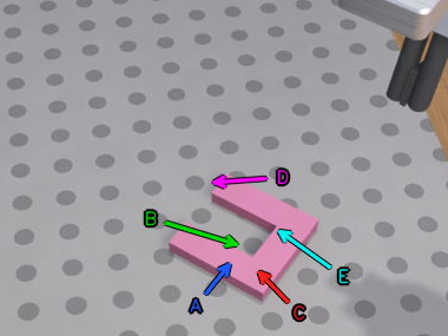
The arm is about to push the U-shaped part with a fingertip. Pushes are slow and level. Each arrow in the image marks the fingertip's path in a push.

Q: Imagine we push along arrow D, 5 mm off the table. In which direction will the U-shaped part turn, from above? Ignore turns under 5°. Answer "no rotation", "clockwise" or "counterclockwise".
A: counterclockwise
